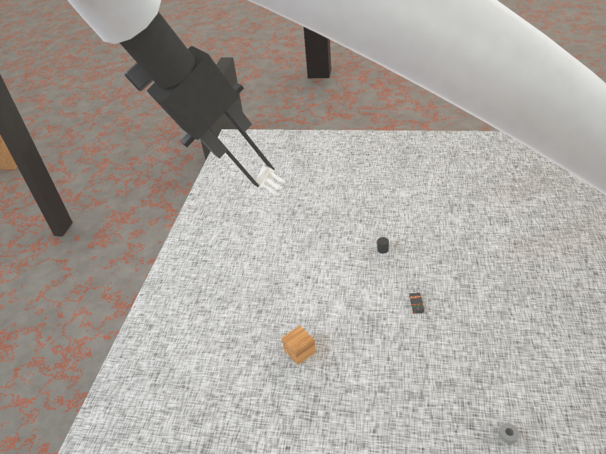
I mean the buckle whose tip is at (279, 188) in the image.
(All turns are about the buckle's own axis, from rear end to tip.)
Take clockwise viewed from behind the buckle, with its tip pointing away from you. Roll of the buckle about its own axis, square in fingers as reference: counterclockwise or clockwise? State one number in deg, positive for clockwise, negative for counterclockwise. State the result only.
25.4
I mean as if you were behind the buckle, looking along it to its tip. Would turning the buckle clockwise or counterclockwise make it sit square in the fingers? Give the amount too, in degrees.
25.4 degrees counterclockwise
